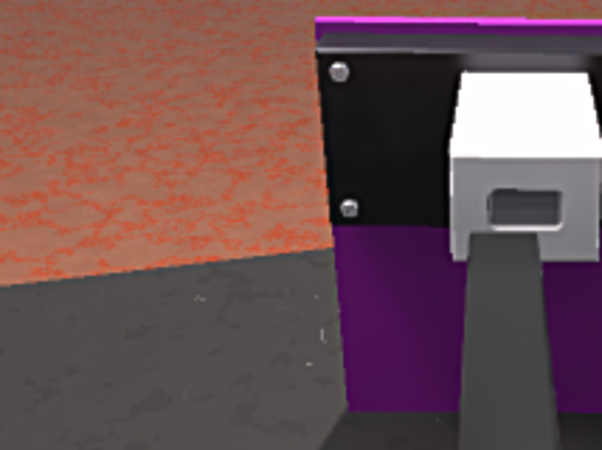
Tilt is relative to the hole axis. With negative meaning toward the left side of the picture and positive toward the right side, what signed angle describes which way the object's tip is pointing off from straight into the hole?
-2°

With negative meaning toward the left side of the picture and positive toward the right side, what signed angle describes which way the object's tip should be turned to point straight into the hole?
+2°

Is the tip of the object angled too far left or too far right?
Too far left

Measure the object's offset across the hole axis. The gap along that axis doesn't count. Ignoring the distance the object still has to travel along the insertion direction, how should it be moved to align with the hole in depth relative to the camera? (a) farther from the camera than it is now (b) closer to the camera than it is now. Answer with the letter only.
b

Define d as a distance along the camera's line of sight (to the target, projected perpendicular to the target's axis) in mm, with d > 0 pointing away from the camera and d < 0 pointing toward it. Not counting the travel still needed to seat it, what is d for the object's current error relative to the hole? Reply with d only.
3.5

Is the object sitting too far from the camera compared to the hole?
Yes

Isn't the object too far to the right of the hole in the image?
No

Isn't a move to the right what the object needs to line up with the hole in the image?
Yes

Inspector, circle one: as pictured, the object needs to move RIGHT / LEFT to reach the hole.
Right

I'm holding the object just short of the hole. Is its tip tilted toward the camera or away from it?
Away from the camera.

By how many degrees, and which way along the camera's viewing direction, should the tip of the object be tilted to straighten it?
2° toward the camera
